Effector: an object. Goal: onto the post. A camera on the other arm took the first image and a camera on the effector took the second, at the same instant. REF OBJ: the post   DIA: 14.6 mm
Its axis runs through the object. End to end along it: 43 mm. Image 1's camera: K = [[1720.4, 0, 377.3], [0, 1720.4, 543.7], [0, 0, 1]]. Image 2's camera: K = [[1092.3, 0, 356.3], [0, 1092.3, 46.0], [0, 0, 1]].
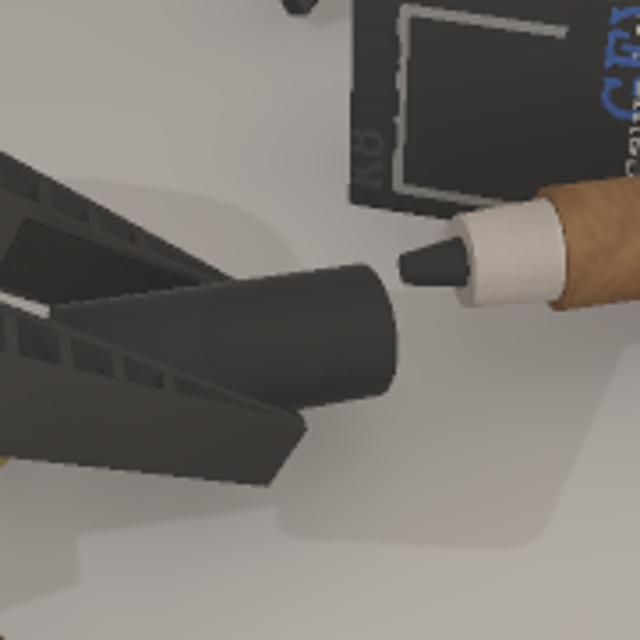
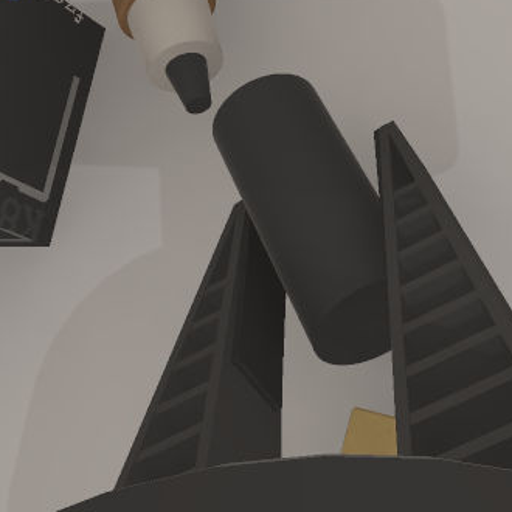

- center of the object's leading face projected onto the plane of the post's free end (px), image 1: [421, 322]
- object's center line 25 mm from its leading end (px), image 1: [197, 356]
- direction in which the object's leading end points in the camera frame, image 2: [-0.41, -0.61, 0.68]
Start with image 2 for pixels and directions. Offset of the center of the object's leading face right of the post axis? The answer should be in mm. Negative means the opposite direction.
9.7
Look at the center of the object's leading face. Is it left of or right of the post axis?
right
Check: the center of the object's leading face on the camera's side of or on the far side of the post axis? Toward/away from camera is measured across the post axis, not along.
camera's side
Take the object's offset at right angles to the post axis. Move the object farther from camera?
Yes
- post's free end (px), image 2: [198, 105]
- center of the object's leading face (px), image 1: [370, 329]
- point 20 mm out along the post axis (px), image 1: [264, 288]
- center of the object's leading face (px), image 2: [265, 115]
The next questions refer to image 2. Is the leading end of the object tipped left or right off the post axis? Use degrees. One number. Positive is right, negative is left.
-5
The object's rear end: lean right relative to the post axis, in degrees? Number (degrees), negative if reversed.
5
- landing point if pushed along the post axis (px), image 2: [252, 82]
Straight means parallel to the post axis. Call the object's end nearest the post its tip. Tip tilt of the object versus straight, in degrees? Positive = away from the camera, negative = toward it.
+8°
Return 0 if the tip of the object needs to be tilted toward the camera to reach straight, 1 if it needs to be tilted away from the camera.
0
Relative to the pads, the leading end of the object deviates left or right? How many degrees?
left, 12 deg
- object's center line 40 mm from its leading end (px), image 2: [366, 305]
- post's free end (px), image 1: [402, 269]
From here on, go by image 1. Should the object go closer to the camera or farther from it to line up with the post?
Farther
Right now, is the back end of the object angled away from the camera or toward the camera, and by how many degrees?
Toward the camera, 9 degrees
